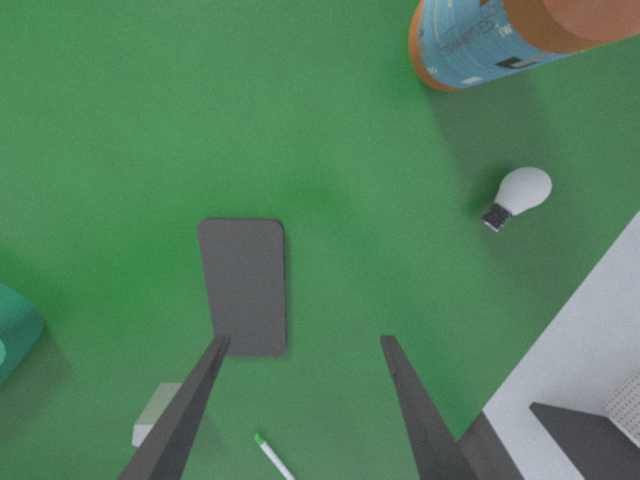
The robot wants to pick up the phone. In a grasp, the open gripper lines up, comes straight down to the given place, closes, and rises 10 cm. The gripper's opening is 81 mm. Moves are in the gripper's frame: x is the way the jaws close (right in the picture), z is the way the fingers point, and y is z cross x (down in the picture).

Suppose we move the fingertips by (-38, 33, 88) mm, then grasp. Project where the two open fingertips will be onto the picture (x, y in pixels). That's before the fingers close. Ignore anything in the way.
(222, 294) and (311, 294)

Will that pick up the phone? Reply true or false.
false
